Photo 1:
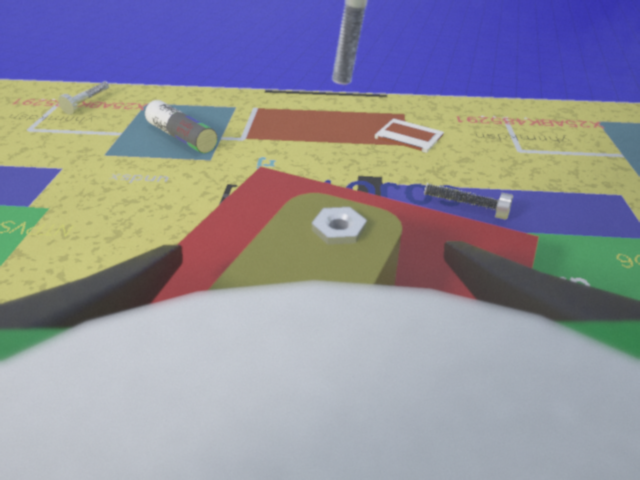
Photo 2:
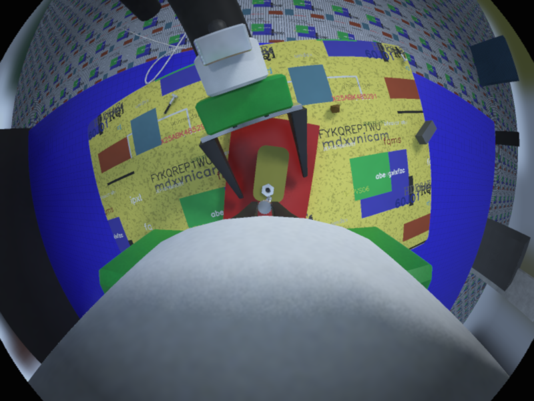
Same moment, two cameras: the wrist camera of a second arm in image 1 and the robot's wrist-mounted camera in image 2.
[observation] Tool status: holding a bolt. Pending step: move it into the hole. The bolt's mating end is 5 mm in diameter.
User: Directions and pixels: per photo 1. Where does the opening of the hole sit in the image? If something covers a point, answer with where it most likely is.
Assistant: x=339, y=221
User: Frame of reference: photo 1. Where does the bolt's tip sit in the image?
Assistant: x=341, y=80
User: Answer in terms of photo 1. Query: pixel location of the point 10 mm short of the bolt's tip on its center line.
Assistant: x=348, y=41
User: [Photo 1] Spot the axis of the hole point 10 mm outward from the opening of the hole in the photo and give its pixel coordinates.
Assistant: x=340, y=194
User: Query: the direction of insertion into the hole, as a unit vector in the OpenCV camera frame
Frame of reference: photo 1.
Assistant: [-0.01, 0.78, 0.63]
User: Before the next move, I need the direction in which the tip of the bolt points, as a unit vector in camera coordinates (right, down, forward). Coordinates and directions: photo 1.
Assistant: [-0.15, 0.74, 0.65]
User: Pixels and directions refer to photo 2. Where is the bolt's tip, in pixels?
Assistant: x=269, y=198
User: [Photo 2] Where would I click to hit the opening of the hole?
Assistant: x=267, y=190
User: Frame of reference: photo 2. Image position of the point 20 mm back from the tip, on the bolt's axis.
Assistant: x=266, y=203
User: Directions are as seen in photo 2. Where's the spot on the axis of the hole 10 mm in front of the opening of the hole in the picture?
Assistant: x=267, y=191
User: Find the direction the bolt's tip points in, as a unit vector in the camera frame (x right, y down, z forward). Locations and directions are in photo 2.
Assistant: [0.13, -0.24, 0.96]
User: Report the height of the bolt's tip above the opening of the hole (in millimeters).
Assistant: 44
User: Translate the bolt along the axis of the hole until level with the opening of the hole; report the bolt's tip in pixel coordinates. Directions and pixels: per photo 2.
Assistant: x=268, y=190
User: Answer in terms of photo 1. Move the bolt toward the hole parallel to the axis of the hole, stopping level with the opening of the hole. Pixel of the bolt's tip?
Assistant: x=336, y=220
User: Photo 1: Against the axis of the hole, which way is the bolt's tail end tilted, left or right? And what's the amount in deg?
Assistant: 8° right
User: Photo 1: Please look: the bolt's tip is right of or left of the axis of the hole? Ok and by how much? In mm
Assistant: 1 mm left
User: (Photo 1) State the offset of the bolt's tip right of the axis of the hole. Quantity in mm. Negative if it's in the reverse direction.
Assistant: -1
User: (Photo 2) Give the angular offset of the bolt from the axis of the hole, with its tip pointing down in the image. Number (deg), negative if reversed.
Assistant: 0
